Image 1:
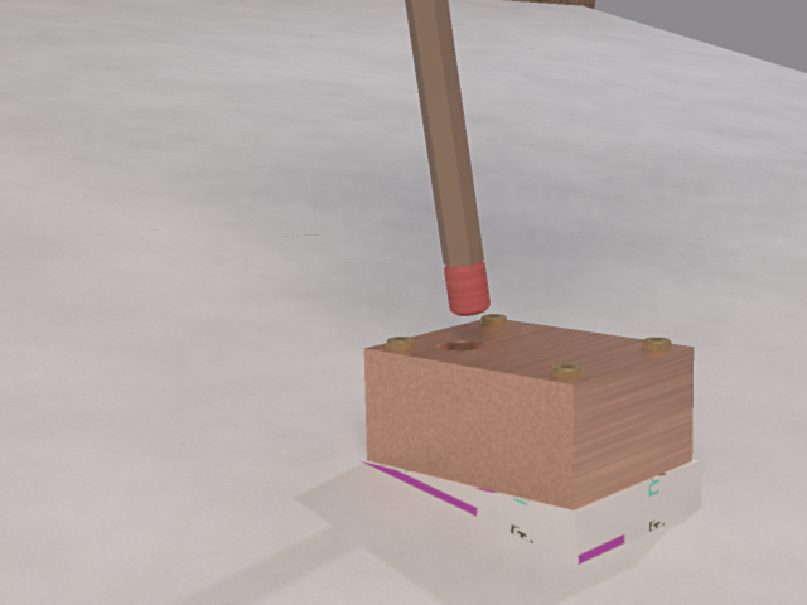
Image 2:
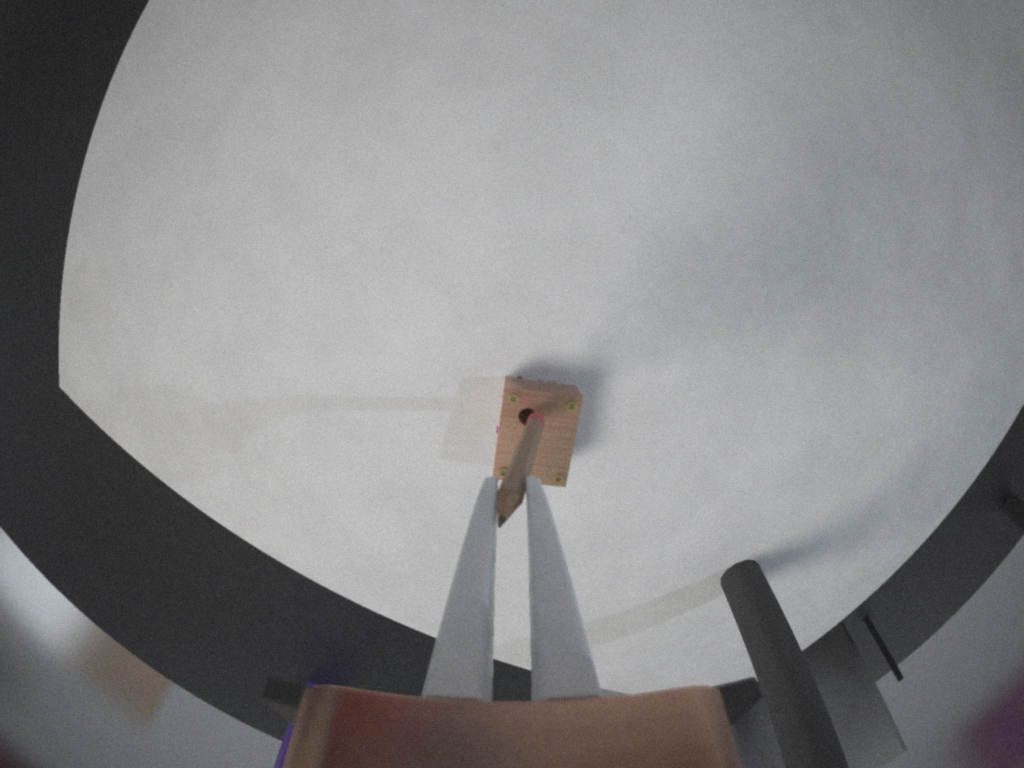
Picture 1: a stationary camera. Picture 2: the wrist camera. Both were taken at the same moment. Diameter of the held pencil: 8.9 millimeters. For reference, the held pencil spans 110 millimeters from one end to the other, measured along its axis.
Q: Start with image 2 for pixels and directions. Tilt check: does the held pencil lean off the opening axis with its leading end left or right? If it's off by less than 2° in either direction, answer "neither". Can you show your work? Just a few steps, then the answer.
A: Leading end at (536, 420)
50 mm back along its center line: (525, 453)
If it were straight, that would be at (543, 459)
The difference has a component of 17.0 px left
At about 2.43 px/mm, that's 17.0 / 2.43 = 7.0 mm
Its back end leans asin(7.0 / 50) = 8° that way, so its leading end points right
=> right
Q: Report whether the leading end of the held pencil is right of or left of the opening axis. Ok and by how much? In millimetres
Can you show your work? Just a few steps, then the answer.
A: Leading end at (536, 420), opening at (527, 416)
Gap along the axis ≈ 6.6 mm
Pushed straight in, it lands at (535, 416)
Its miss has a component of 8.4 px right
Scale that way ≈ 1.86 px/mm
Offset = 8.4 / 1.86 = 4.5 mm
=> right, 4.5 mm
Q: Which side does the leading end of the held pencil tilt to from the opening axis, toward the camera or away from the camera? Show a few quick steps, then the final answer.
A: Leading end at (536, 420)
50 mm back along its center line: (525, 453)
If it were straight, that would be at (543, 459)
The difference has a component of 7.9 px toward the camera
At about 2.22 px/mm, that's 7.9 / 2.22 = 3.6 mm
Its back end leans asin(3.6 / 50) = 4° that way, so its leading end points away from the camera
=> away
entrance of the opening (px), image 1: (461, 345)
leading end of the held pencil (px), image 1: (470, 311)
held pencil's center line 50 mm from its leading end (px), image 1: (437, 79)
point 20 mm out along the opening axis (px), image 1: (459, 252)
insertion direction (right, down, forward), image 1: [0.02, 0.98, 0.18]
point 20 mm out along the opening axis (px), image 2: (528, 429)
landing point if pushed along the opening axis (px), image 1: (471, 341)
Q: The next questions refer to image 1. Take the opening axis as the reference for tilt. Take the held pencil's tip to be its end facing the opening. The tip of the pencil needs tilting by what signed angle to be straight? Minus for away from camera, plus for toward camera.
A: +6°
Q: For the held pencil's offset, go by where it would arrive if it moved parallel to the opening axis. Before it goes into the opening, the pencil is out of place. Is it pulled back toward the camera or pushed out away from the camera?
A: Pushed out
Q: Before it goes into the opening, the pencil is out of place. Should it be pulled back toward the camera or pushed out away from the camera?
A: Pulled back
